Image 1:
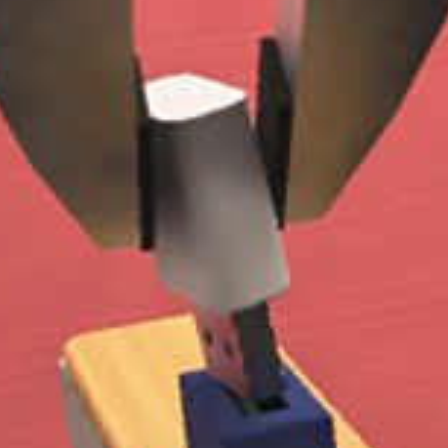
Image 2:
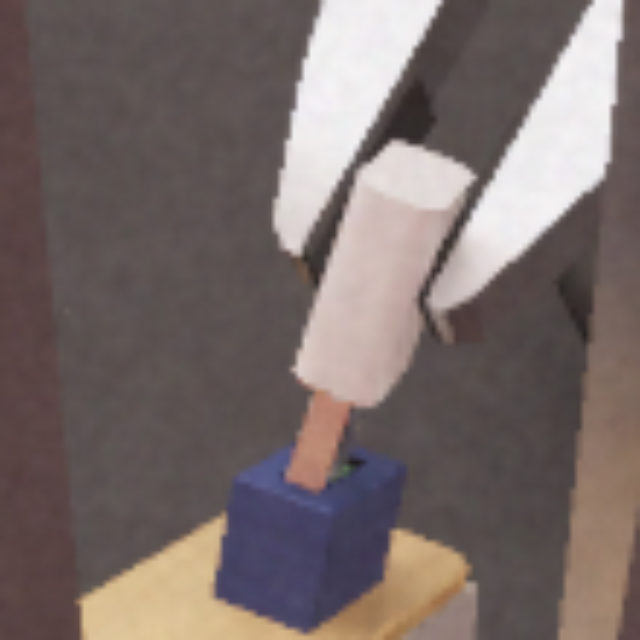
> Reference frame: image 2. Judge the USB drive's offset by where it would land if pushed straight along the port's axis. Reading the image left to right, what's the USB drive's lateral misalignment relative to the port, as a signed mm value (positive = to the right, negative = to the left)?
-0.7 mm

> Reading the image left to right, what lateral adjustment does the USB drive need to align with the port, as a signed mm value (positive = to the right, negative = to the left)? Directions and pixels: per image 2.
+0.7 mm

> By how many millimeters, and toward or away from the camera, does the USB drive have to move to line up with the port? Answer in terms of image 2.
1.7 mm away from the camera.

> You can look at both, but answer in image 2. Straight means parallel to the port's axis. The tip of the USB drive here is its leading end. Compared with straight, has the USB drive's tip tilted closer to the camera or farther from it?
Farther from the camera.

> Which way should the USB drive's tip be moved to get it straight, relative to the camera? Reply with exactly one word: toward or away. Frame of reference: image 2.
toward

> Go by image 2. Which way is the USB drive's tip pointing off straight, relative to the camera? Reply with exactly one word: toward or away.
away

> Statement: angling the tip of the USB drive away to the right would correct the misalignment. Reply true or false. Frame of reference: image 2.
true

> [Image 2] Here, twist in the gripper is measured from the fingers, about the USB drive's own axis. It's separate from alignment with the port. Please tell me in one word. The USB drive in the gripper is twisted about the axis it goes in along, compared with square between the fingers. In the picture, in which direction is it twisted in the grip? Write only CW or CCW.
CCW

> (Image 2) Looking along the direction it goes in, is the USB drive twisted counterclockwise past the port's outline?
Yes.

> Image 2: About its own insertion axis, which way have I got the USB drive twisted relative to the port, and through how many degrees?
Counterclockwise, through 11 degrees.
